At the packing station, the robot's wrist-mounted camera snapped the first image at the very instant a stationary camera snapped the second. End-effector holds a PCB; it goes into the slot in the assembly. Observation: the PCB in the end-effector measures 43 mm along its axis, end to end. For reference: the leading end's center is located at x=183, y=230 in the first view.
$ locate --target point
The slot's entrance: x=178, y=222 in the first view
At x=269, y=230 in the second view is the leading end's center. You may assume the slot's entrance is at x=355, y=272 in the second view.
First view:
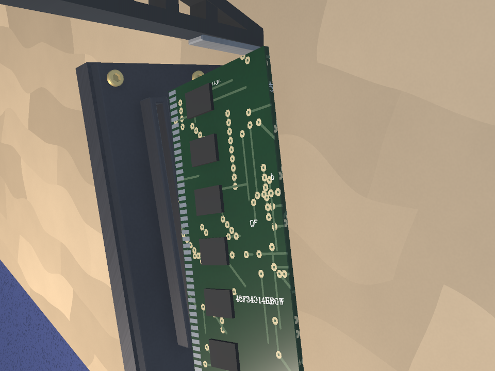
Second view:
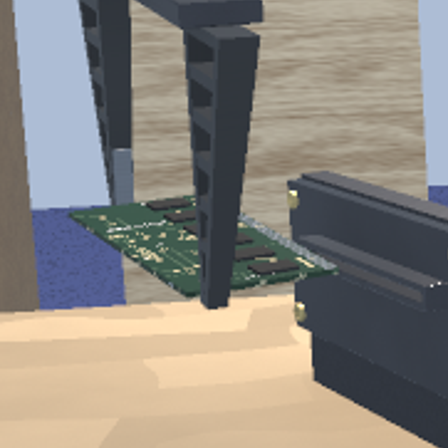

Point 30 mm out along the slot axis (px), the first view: x=232, y=222
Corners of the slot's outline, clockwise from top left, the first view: x=157, y=105, x=163, y=105, x=198, y=335, x=192, y=338
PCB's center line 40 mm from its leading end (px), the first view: x=276, y=221
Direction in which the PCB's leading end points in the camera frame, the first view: [-0.66, 0.12, 0.74]
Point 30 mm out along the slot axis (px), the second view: x=257, y=287
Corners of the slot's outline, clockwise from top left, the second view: x=300, y=246, x=419, y=292, x=419, y=302, x=300, y=254
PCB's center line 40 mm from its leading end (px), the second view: x=133, y=250
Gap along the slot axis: 2.5 cm
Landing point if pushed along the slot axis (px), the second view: x=353, y=219
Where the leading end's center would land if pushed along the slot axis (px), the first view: x=140, y=229
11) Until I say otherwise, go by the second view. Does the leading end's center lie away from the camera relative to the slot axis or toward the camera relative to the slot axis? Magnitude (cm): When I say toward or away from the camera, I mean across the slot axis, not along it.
Toward, 0.4 cm
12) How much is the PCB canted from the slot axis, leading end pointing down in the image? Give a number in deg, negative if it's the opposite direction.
-1
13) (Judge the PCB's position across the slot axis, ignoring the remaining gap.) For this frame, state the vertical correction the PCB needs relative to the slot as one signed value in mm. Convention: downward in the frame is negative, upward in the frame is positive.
-15 mm
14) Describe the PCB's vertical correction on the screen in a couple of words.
Move it down
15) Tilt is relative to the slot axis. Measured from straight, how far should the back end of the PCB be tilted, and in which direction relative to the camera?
4°, away from the camera
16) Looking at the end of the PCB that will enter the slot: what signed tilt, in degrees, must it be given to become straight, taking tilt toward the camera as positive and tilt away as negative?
4°
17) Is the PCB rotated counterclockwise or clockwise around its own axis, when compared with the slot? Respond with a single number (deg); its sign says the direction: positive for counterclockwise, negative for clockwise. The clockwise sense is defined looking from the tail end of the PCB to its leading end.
-7
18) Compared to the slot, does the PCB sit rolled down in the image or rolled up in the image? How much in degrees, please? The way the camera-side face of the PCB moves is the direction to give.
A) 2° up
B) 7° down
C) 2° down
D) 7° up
B
